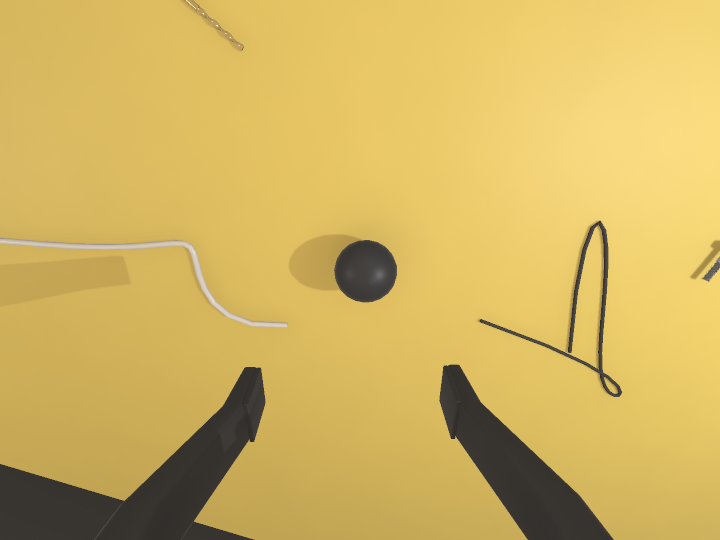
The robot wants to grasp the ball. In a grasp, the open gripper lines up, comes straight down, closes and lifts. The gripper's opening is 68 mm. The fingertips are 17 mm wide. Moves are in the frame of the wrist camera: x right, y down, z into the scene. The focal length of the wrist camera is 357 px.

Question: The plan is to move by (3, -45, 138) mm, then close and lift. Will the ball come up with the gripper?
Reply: Yes

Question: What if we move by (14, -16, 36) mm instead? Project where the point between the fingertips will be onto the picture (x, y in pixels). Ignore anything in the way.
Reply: (383, 327)

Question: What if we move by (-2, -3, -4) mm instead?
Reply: (348, 379)

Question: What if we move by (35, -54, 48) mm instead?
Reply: (421, 249)

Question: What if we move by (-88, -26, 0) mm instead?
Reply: (123, 315)

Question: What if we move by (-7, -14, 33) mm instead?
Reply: (339, 333)

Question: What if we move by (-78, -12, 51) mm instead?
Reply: (207, 329)

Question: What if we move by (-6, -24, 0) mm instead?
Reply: (337, 322)

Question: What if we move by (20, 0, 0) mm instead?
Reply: (404, 383)
